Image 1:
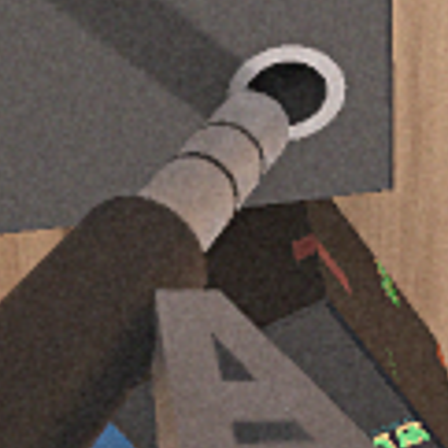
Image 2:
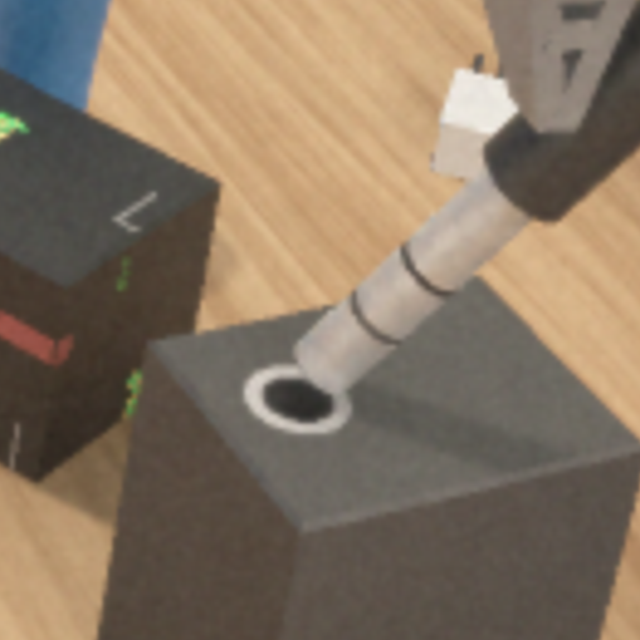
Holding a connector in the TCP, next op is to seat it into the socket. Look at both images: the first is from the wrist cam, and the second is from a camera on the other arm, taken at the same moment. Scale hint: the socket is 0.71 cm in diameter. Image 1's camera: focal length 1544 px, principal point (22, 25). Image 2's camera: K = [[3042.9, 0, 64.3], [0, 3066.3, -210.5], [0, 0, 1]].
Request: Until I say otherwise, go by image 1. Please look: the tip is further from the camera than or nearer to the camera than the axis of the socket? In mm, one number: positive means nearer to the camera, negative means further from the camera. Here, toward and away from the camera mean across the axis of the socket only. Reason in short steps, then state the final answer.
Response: Image 1: tip at (255, 123), socket at (286, 94)
Image 2: tip at (315, 372), socket at (297, 399)
Let g be the gap along the axis, d the offset away from image 1's camera, and s the offset to the right in image 1
s ≈ -3.1 mm
In image 1 it looks 1.9 mm out along the axis: 0.62 g + 0.78 d + 0.01 s = 1.9
In image 2 it looks 1.1 mm across the axis (right is positive): -0.7 d - 0.71 s = 1.1
Solving: g = 1.1 mm, d = 1.6 mm
=> -1.6
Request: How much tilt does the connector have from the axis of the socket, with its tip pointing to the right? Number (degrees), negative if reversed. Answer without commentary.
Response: 19
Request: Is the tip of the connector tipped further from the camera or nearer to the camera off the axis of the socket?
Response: Further
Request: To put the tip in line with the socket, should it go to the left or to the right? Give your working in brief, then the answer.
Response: Tip at (255, 123), socket at (286, 94)
Gap along the axis ≈ 1.3 mm
Pushed straight in, it lands at (254, 114)
Its miss has a component of 35.8 px to the left
Scale that way ≈ 11.72 px/mm
Offset = 35.8 / 11.72 = 3.1 mm
=> Right
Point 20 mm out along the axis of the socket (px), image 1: (325, 254)
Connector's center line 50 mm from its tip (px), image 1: (22, 398)
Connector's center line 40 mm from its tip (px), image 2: (597, 111)
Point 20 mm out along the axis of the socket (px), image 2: (333, 221)
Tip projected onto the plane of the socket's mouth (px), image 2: (313, 383)
